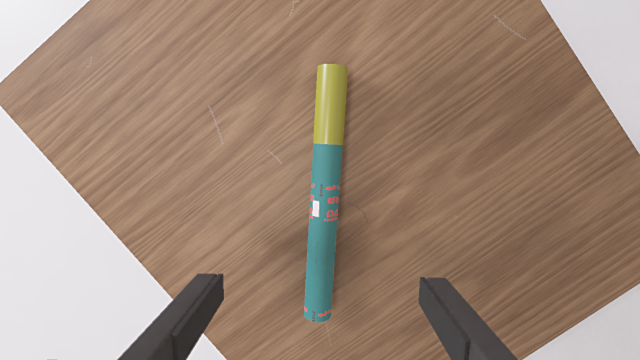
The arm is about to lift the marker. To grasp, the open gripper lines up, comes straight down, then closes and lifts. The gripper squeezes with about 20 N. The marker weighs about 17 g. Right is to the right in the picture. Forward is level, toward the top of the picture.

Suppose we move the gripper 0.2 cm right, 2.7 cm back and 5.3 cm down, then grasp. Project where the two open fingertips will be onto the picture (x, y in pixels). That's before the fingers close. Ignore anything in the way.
(257, 286) and (391, 289)

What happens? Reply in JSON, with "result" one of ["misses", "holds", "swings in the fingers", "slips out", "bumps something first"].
{"result": "holds"}
